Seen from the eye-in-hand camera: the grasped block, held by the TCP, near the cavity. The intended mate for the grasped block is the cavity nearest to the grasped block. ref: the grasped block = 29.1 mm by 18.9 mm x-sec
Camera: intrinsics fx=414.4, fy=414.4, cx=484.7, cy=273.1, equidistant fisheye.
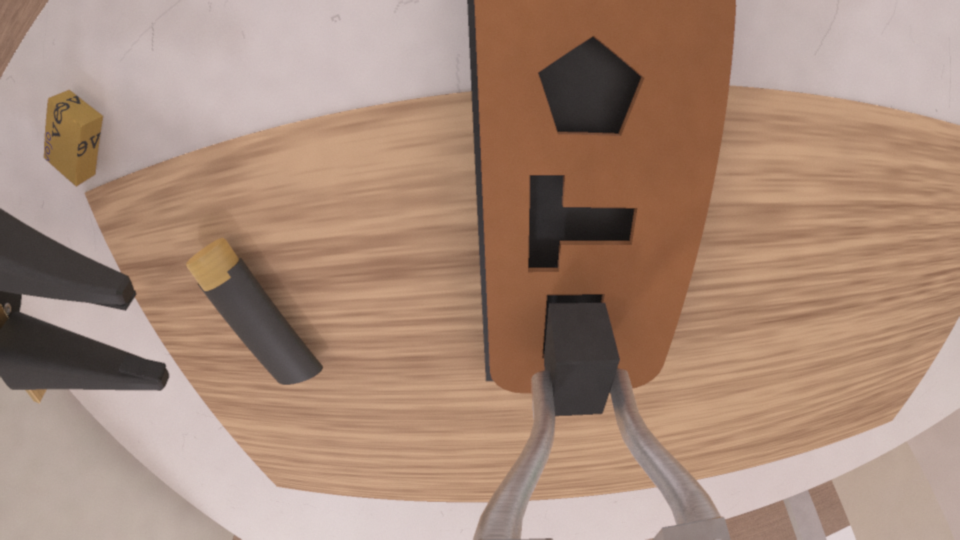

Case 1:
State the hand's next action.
Tilt the grasped block's rear end 4° to the near side, pivoting on its leading end. Then slide it straight in.
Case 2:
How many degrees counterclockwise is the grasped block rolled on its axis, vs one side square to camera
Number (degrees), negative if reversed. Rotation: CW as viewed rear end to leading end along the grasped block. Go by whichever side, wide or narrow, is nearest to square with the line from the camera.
-13
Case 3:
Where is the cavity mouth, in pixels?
[571, 328]
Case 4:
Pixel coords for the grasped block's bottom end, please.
[572, 332]
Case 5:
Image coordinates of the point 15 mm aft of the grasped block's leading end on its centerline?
[578, 365]
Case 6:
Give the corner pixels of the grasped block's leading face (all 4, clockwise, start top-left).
[550, 303], [602, 302], [591, 357], [545, 358]
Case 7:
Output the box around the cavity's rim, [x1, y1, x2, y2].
[542, 293, 604, 358]
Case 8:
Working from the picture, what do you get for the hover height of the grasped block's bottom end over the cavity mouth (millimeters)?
2.2
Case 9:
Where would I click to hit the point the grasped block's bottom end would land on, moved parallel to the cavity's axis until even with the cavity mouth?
[571, 328]
